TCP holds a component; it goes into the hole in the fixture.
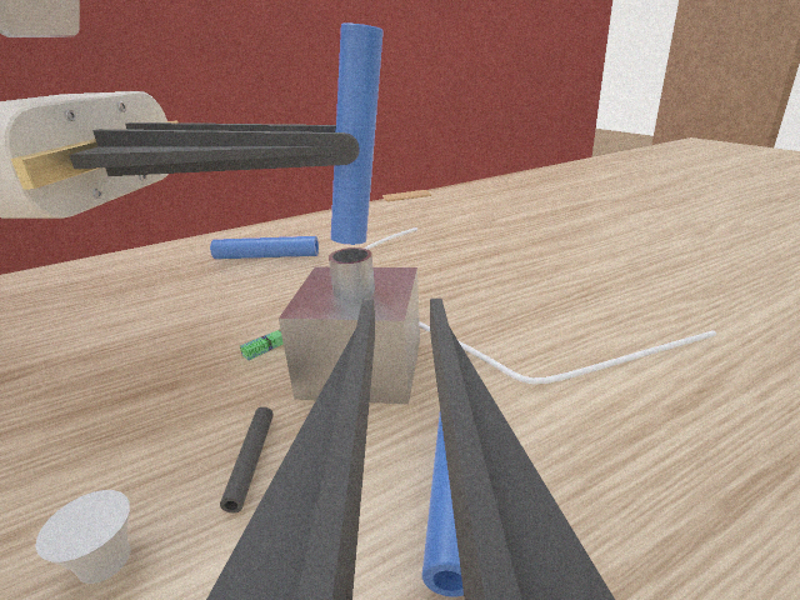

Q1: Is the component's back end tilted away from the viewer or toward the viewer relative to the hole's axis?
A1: away

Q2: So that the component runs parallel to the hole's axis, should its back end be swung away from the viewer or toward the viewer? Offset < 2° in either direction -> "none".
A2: toward

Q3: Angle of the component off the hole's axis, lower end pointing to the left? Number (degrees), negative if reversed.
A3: 9

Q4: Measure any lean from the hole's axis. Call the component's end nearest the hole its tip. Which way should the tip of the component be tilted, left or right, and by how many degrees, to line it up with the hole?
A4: Right, 9 degrees

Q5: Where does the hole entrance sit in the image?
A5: (350, 255)

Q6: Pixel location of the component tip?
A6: (348, 239)

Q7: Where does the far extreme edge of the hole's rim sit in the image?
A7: (349, 249)

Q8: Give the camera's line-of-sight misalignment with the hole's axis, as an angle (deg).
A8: 68°

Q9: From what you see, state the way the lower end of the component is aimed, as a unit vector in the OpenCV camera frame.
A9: [-0.11, 0.91, 0.40]

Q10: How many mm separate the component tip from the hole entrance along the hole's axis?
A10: 8.5 mm

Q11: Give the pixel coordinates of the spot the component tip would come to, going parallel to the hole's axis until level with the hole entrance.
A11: (350, 255)
